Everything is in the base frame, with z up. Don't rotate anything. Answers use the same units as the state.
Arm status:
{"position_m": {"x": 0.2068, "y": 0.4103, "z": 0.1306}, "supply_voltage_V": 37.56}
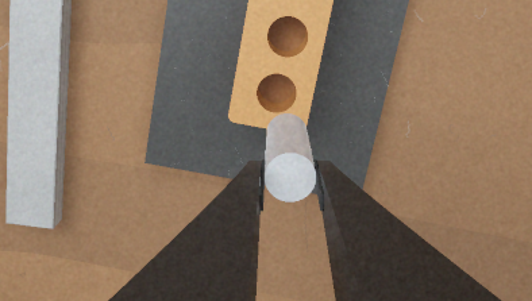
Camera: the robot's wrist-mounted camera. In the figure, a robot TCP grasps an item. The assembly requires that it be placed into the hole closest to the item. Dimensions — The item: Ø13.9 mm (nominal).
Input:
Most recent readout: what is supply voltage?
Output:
37.56 V
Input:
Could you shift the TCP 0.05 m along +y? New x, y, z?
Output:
{"x": 0.2068, "y": 0.4603, "z": 0.1306}
